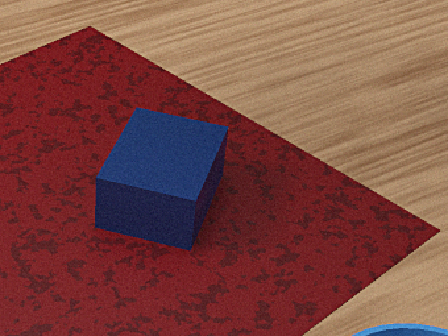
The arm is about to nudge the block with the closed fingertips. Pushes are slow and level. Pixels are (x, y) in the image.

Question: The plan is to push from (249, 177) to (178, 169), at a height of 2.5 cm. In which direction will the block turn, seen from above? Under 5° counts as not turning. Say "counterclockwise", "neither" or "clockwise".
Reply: neither
